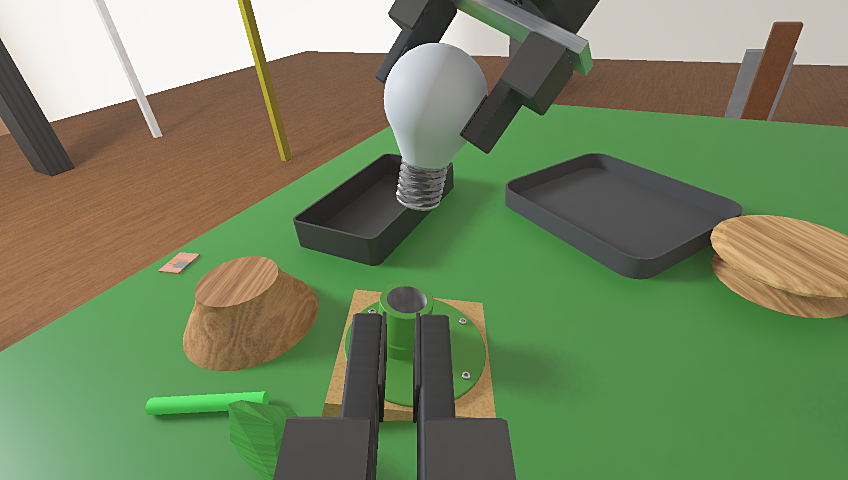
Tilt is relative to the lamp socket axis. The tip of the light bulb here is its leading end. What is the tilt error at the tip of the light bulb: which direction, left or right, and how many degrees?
Left, 3°
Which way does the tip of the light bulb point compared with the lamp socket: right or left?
Left
